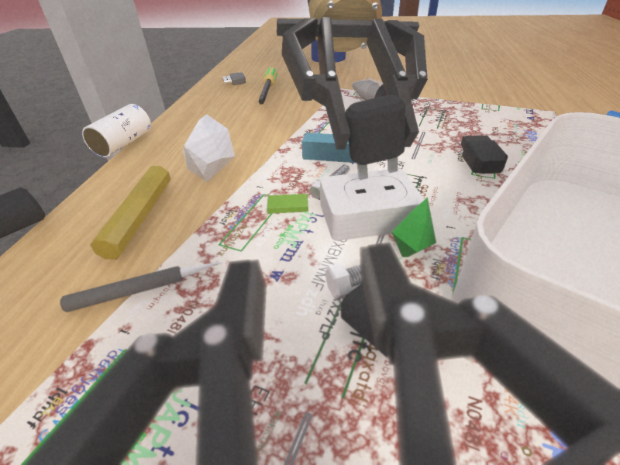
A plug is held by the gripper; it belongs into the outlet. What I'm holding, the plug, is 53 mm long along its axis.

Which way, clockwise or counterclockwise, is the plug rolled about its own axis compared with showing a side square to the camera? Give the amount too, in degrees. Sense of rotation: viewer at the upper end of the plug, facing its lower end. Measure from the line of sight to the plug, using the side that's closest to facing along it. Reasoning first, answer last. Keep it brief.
Across its lower end, its midline runs from [358, 179] to [397, 170]
Square to the camera, that would run from [358, 176] to [398, 173]
So it's rolled about 17° counterclockwise
Answer: Counterclockwise, 17°
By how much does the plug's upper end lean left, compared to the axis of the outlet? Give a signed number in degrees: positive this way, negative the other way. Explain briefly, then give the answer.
Lower end at [378, 174]
50 mm back along its center line: [375, 108]
If it were straight, that would be at [384, 106]
The difference has a component of 9.6 px left
At about 1.61 px/mm, that's 9.6 / 1.61 = 6.0 mm
Its upper end leans asin(6.0 / 50) = 7° that way, so its lower end points right
Answer: 7
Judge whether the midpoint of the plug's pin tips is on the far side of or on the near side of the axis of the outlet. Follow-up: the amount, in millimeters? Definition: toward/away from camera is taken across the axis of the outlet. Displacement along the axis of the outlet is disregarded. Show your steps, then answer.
Lower end at [378, 174], outlet at [375, 189]
Gap along the axis ≈ 11.7 mm
Pushed straight in, it lands at [376, 188]
Its miss has a component of 1.0 px to the far side
Scale that way ≈ 0.74 px/mm
Offset = 1.0 / 0.74 = 1.4 mm
Answer: Far side, 1.4 mm
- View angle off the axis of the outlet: 57°
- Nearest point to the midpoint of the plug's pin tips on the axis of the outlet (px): [376, 175]
